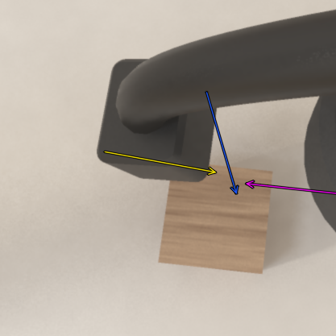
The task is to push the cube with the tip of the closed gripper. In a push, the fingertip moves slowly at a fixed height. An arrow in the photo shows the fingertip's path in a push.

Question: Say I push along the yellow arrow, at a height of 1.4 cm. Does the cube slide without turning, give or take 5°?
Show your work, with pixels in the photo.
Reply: The push goes from [104, 151] to [215, 172].
In the photo, it goes mostly right.
The center of mass is at [219, 220].
The push's line passes above the center of mass.
Pushing right, above the center of mass, turns it clockwise.
Answer: No
